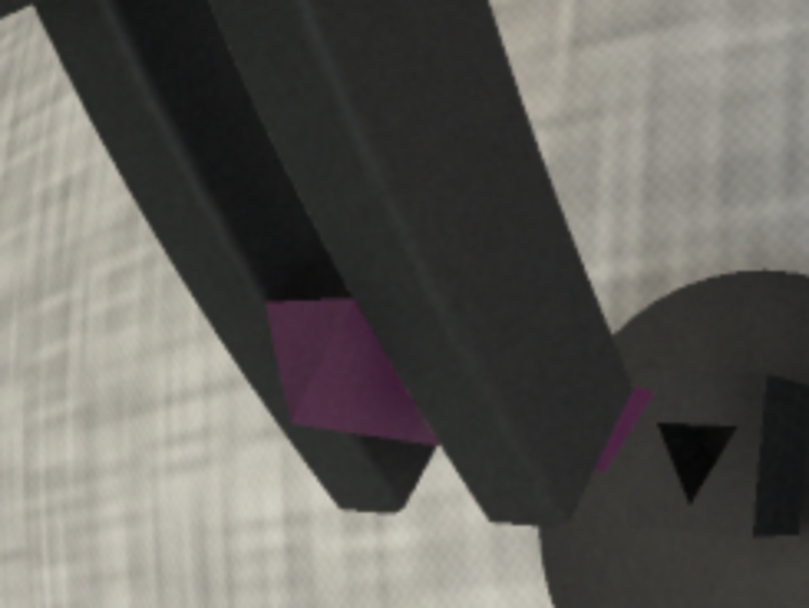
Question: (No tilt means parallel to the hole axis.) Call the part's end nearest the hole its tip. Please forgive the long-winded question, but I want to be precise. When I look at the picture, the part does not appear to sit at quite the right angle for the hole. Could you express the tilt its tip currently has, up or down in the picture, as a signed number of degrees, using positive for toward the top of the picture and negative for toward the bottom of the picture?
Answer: -3°

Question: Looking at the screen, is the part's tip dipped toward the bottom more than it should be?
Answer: Yes

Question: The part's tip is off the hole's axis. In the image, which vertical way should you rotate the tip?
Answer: Up

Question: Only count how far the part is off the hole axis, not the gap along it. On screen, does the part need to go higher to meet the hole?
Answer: No

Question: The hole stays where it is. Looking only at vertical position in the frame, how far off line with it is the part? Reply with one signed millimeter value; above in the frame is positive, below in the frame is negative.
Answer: +2.1 mm
